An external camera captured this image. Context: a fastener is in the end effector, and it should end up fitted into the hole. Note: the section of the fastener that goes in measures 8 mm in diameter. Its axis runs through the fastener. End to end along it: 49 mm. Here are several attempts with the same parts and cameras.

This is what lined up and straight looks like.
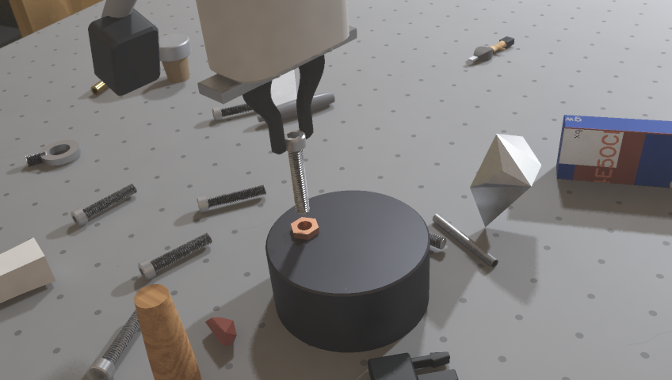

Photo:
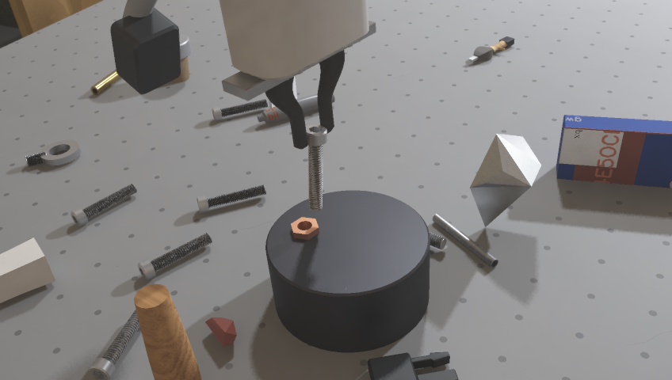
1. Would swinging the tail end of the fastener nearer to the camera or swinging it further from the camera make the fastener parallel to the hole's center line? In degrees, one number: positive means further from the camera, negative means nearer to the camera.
-2
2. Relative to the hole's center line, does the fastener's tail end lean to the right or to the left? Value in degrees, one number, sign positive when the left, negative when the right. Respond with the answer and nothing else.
-5
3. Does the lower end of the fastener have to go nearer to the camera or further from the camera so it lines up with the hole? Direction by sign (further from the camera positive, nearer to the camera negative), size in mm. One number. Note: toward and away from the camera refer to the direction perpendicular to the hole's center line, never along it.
-2.6
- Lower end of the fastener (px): (315, 207)
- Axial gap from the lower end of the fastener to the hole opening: 9.8 mm

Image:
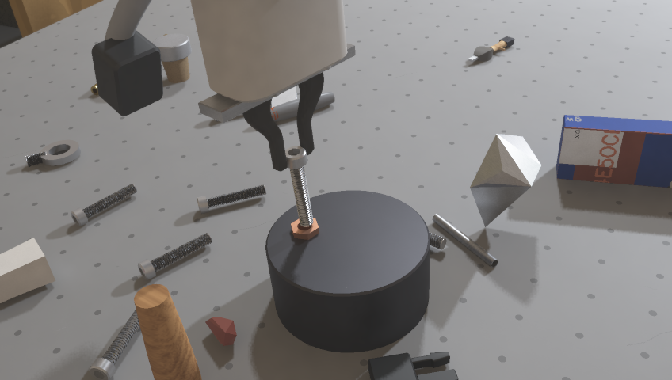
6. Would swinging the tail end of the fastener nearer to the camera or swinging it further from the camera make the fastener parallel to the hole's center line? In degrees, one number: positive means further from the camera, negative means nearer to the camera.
3
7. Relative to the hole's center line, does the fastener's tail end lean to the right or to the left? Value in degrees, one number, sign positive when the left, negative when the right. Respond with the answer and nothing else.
2
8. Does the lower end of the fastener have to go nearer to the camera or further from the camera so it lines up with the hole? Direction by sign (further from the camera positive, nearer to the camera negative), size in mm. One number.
-0.4
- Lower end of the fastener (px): (306, 223)
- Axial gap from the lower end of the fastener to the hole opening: 1.4 mm

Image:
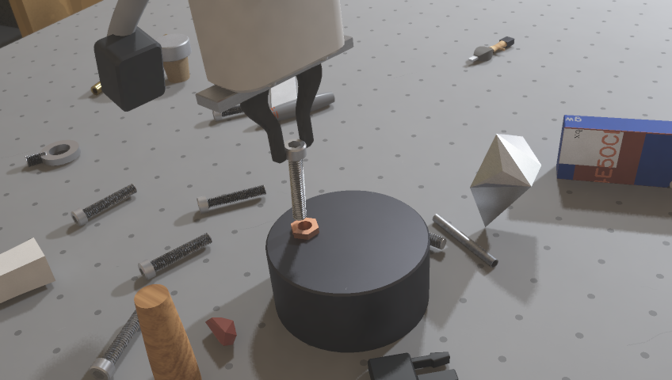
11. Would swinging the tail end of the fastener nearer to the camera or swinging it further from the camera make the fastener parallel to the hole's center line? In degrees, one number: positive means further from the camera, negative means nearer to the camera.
2
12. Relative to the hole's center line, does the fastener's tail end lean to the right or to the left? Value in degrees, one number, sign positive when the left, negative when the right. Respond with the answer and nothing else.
-2
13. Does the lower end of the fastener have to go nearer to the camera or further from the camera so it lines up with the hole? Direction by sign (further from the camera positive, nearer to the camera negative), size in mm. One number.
-3.5
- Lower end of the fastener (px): (299, 216)
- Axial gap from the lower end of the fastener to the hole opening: 4.1 mm

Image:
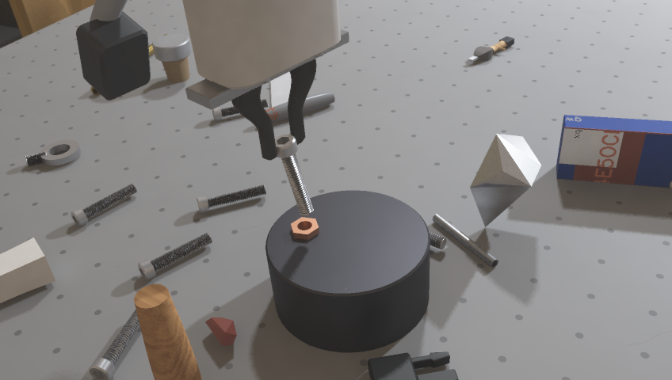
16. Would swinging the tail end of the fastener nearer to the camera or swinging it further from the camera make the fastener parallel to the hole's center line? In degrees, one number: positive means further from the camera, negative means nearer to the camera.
4
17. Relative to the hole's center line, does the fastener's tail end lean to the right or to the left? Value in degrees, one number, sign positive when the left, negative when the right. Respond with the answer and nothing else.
9
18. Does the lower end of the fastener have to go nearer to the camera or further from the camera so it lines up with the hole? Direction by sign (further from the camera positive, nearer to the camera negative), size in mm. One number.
2.7
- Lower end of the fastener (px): (306, 211)
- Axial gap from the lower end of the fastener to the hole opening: 11.9 mm

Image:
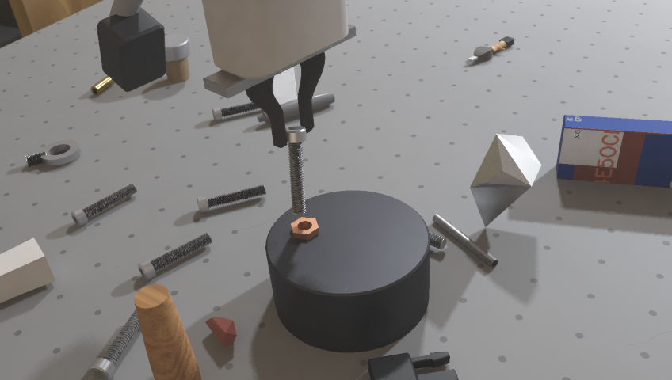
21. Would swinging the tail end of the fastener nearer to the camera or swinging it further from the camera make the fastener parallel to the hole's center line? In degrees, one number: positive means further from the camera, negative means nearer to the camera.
-13
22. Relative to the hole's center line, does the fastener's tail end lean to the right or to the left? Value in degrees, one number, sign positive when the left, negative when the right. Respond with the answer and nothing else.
-4
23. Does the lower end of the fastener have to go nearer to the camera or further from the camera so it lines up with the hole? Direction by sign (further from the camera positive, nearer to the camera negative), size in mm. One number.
-2.8
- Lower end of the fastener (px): (298, 212)
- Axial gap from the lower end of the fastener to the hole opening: 7.8 mm

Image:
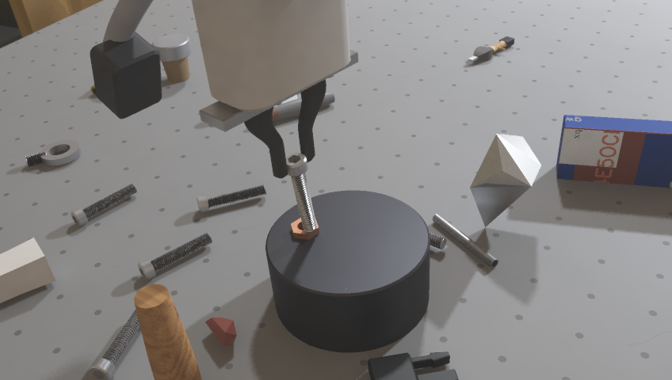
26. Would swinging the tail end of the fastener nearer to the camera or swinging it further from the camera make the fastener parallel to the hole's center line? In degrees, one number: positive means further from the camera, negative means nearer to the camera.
4
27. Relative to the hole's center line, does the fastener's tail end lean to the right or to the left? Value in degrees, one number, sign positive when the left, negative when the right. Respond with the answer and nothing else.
5
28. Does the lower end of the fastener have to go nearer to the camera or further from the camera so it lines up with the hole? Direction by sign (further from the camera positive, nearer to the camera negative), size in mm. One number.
3.3
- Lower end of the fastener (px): (310, 227)
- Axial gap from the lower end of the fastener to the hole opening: 0.5 mm

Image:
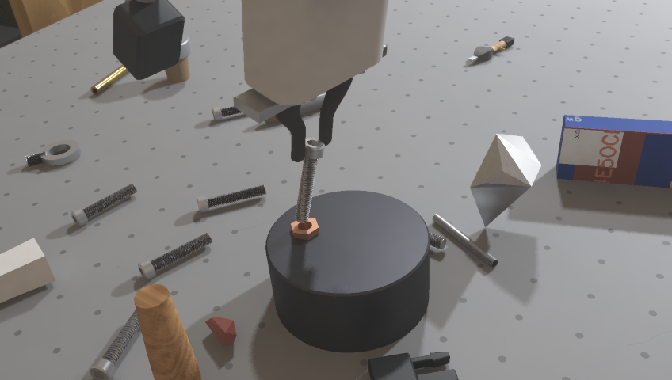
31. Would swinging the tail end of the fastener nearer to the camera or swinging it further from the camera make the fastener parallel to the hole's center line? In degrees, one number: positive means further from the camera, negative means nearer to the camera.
-2
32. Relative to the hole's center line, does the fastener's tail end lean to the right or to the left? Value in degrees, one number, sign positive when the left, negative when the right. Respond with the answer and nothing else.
-13
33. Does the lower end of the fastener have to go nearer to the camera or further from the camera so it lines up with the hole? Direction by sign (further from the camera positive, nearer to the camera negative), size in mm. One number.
-1.4
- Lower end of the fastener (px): (301, 219)
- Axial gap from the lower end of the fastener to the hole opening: 3.8 mm
